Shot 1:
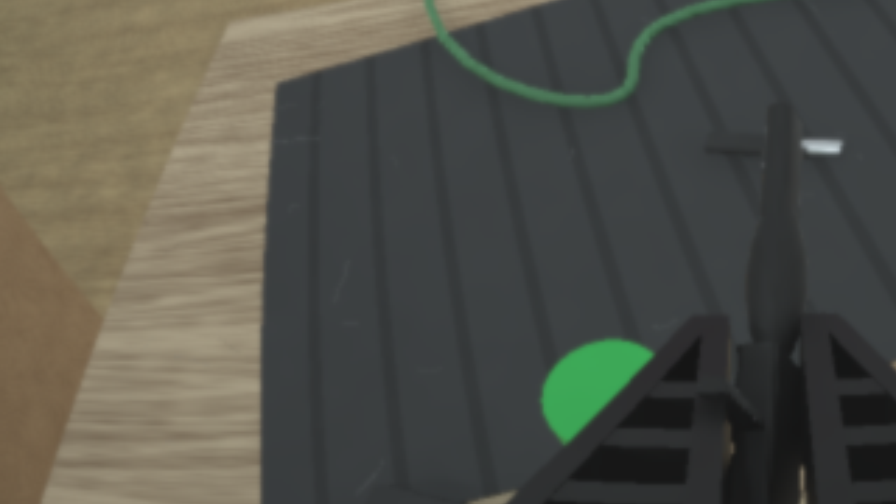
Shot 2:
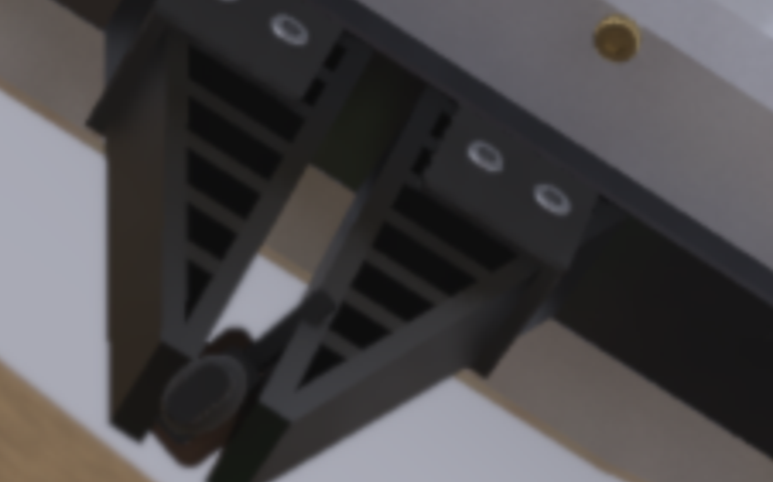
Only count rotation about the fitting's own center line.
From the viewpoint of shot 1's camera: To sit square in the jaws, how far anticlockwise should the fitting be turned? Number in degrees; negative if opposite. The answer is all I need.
-18
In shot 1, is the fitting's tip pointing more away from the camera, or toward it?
Away
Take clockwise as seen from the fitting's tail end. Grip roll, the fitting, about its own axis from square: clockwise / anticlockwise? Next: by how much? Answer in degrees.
Anticlockwise, 18°
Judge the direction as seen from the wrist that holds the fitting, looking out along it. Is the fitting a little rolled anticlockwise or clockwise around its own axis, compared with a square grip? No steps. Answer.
Anticlockwise
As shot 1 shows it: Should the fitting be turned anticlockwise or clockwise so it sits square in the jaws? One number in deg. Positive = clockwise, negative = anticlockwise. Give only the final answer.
+18
